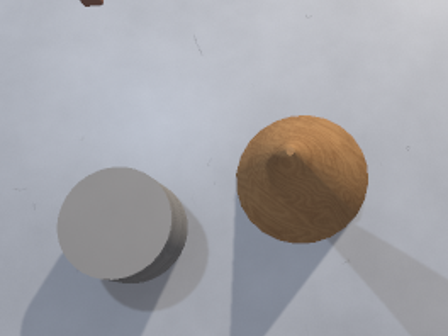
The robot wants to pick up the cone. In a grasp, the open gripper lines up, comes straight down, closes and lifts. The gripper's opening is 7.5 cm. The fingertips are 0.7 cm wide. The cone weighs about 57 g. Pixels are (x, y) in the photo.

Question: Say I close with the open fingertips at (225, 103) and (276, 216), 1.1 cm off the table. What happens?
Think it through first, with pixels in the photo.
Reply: Way in: a finger hits the cone at (281, 210).
Answer: A finger hits the cone on the way in.
